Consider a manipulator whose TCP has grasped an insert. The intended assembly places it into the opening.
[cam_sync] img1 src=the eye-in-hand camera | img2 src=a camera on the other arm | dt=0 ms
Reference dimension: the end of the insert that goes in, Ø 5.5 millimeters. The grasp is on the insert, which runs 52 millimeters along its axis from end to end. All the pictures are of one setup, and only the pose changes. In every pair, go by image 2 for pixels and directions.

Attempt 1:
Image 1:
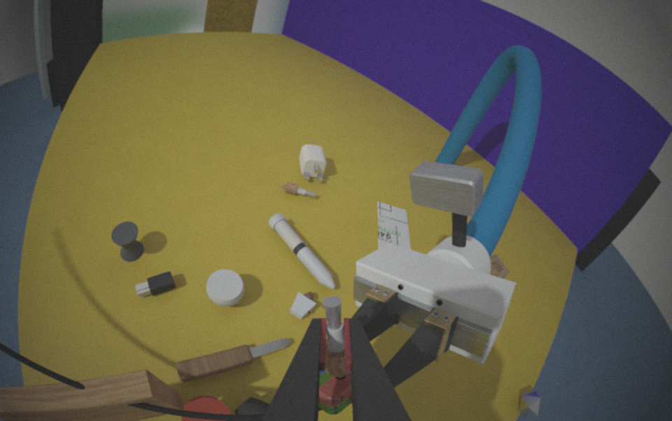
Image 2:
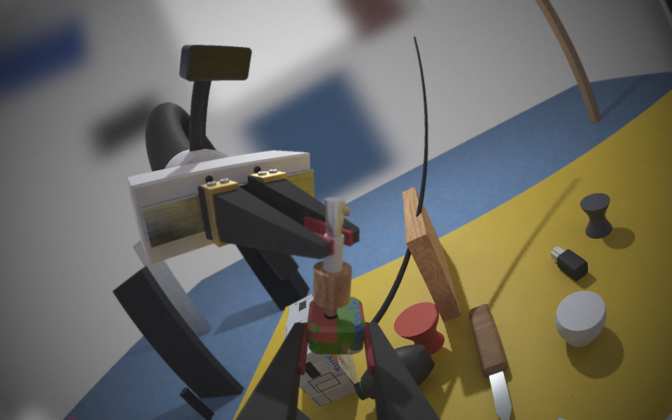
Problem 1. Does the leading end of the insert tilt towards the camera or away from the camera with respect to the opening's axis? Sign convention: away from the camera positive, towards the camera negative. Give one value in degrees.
-2

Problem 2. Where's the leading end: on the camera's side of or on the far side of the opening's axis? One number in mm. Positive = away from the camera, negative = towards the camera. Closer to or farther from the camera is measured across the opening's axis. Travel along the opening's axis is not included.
0.1

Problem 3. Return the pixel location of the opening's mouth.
(330, 315)

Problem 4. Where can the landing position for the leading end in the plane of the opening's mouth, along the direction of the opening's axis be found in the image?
(331, 315)

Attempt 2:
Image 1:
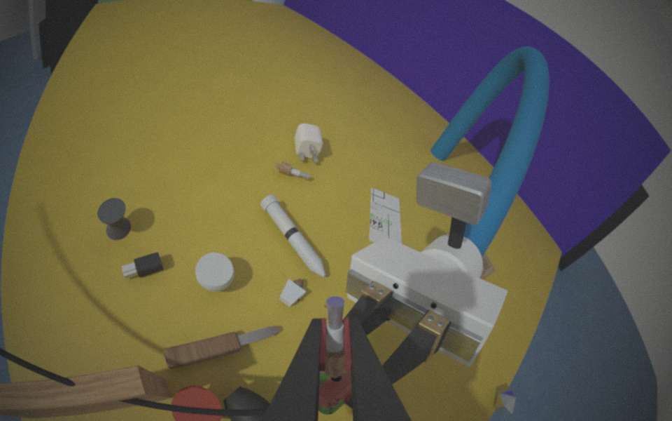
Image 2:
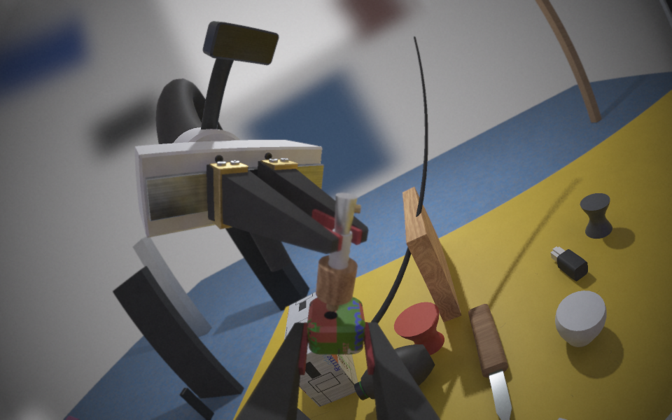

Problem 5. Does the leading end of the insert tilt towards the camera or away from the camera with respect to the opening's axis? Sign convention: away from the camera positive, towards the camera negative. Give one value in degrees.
2

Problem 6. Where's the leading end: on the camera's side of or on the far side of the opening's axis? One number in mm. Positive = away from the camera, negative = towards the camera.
1.0

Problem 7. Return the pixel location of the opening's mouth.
(330, 315)

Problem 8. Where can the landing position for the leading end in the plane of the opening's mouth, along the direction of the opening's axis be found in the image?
(332, 313)

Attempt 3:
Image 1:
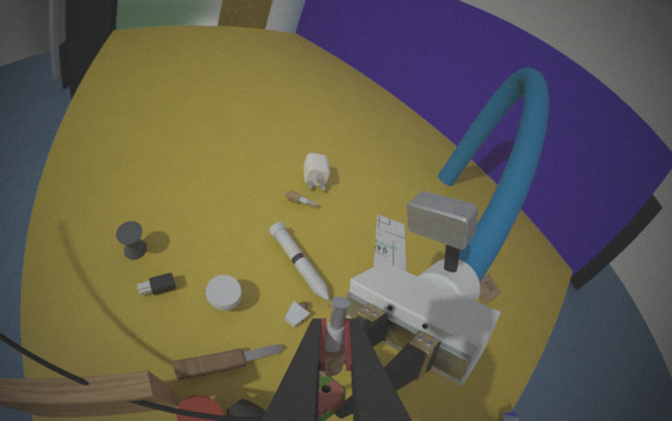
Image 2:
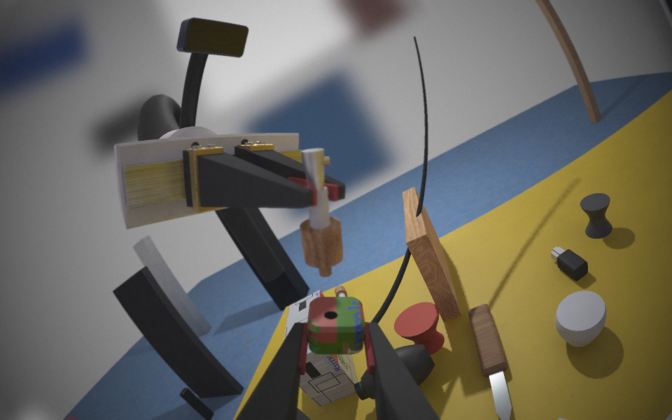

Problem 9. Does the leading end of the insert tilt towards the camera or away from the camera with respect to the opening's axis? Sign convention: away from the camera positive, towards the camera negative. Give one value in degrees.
4

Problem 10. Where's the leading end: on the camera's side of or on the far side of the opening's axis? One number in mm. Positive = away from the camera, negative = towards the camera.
2.6

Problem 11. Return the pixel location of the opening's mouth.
(330, 315)

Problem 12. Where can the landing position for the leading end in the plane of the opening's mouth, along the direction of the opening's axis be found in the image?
(326, 311)

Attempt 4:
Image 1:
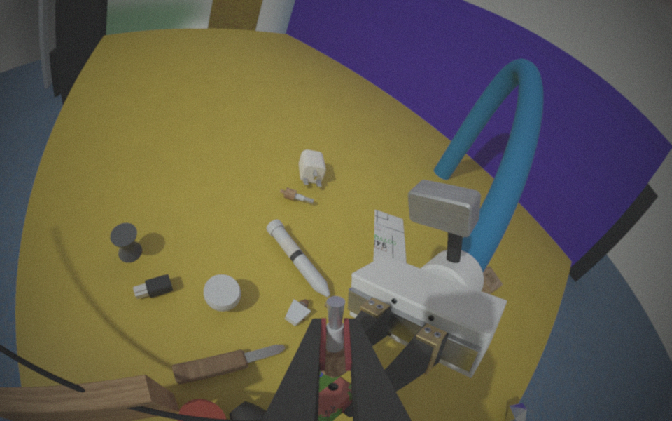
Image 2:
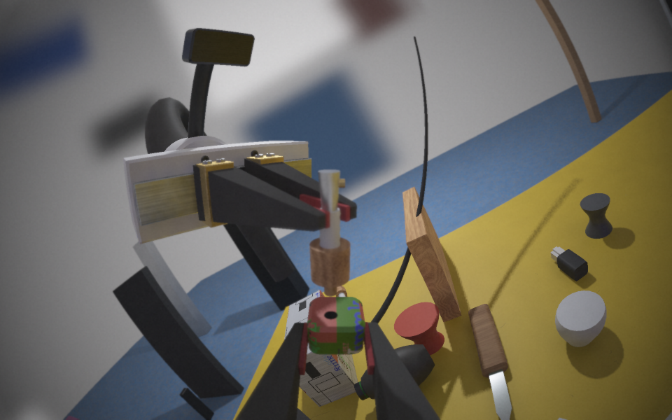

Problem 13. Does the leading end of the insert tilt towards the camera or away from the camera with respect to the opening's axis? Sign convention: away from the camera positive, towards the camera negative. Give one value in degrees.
0

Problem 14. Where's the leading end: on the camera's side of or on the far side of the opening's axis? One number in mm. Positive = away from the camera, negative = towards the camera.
-0.1

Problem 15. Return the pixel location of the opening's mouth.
(330, 315)

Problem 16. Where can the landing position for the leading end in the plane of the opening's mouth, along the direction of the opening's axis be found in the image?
(330, 315)

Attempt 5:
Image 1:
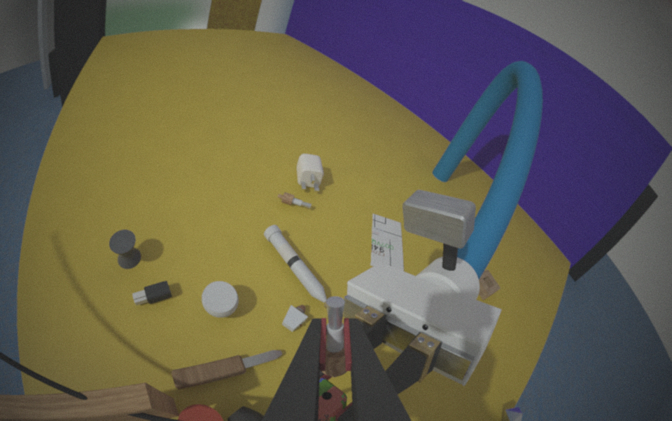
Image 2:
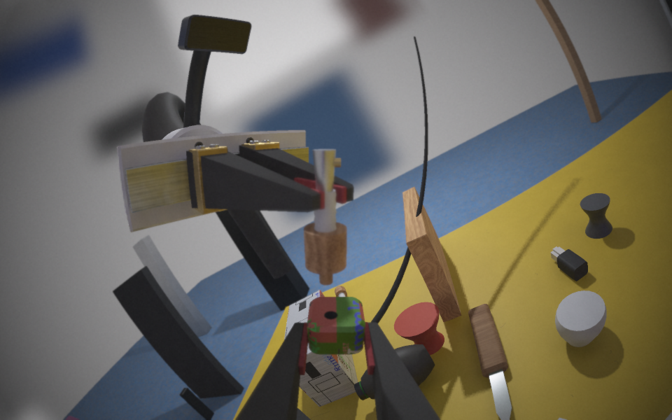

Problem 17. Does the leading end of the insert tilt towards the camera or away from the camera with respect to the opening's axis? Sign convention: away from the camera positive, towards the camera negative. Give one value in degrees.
0

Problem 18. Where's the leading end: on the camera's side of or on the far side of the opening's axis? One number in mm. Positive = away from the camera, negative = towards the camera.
-4.2

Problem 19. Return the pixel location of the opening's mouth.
(330, 315)

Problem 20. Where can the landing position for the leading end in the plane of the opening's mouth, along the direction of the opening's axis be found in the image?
(326, 320)
